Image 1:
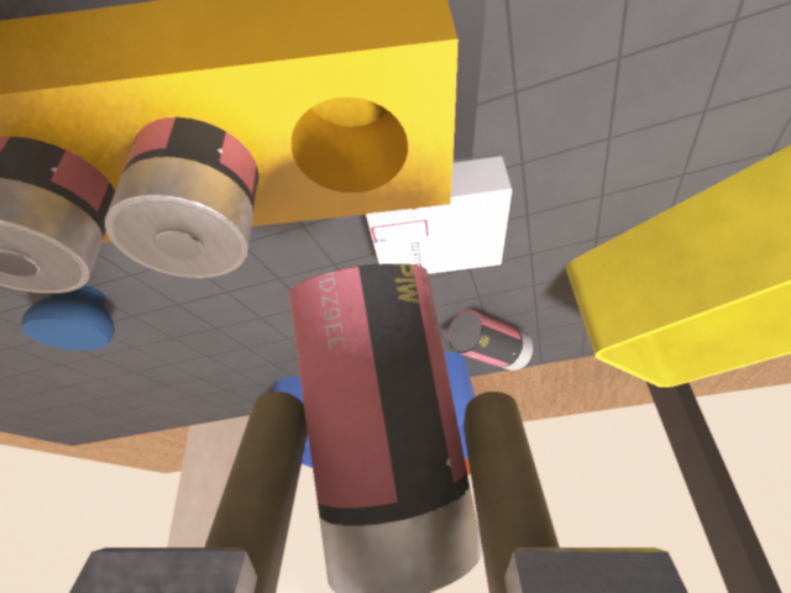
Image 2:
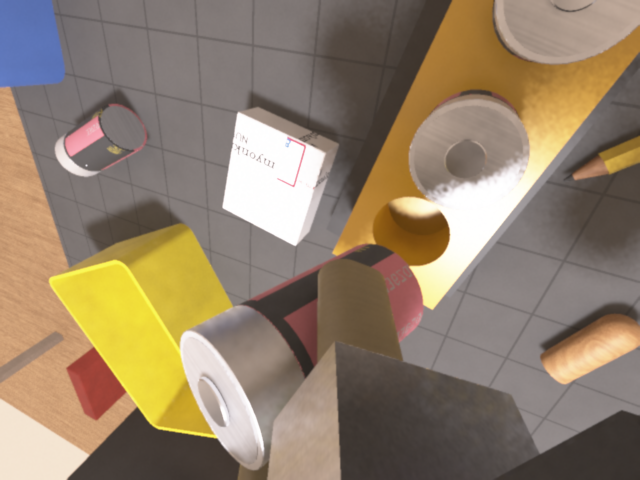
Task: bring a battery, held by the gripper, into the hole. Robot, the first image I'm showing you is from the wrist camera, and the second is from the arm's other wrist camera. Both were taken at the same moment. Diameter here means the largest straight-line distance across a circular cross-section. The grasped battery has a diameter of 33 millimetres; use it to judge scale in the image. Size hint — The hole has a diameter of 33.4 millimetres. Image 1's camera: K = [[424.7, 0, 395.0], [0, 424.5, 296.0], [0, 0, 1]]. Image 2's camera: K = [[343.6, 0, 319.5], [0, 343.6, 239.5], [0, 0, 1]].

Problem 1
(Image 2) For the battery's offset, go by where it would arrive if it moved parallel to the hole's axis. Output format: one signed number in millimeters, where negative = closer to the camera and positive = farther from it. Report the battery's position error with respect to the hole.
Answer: 1.0
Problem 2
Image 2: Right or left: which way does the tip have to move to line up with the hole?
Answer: Right
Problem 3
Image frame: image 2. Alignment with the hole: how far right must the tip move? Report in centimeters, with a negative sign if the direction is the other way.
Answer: +0.24
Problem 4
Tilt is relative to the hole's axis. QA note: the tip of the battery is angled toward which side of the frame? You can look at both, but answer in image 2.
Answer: Right
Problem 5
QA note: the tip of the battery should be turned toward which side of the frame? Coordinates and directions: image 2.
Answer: Left
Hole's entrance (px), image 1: (350, 150)
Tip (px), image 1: (359, 283)
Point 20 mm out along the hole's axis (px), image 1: (351, 201)
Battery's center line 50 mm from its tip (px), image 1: (396, 505)
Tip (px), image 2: (379, 289)
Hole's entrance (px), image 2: (409, 233)
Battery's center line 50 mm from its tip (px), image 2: (257, 372)
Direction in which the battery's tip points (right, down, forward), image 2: [0.70, -0.30, 0.65]
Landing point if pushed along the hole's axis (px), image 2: (403, 233)
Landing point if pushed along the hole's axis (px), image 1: (356, 156)
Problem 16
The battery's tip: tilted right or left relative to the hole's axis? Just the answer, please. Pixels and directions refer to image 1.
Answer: Left
